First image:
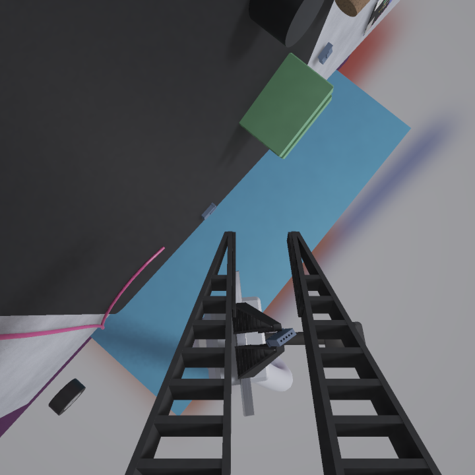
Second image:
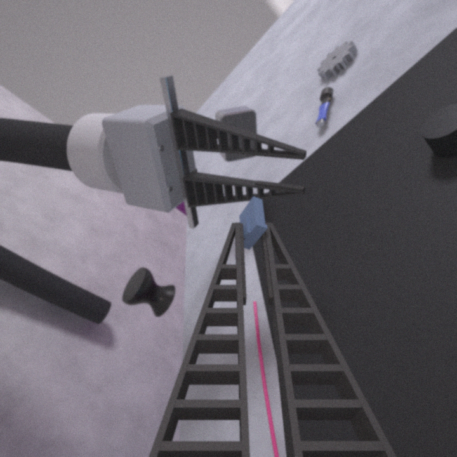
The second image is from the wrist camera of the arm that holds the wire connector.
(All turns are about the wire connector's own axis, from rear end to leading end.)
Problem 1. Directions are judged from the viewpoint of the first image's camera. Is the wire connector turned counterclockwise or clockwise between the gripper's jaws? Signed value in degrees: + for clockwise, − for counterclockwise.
-27

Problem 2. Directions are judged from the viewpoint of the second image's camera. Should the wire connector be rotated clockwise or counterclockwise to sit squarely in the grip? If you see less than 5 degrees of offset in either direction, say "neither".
counterclockwise

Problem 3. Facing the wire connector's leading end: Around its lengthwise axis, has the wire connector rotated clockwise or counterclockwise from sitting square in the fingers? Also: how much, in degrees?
counterclockwise, 27 degrees

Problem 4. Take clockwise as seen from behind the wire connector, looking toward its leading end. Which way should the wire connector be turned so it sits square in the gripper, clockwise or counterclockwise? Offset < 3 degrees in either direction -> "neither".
counterclockwise
